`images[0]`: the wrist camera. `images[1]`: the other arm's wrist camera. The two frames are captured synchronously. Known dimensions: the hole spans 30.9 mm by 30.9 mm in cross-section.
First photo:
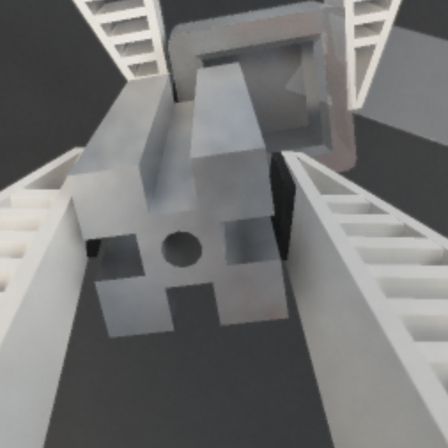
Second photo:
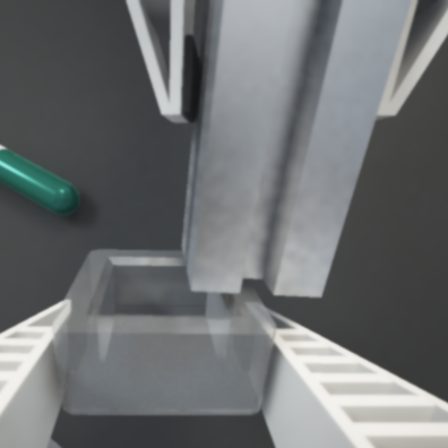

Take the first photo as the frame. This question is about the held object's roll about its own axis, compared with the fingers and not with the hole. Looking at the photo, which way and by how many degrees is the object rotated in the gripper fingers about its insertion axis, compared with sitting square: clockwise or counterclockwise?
counterclockwise, 11.3°
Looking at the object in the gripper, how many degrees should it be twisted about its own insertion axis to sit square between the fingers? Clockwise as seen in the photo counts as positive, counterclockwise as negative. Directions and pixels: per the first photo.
11.3°
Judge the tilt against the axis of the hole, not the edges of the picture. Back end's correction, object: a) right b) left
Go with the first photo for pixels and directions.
a
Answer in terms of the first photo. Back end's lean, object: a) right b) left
b
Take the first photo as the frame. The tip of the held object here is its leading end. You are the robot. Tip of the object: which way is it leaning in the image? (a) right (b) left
a
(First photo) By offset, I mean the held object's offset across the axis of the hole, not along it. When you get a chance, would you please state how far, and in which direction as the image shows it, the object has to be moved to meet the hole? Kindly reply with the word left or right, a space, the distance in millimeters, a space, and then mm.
right 20.9 mm
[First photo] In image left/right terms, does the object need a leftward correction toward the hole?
No
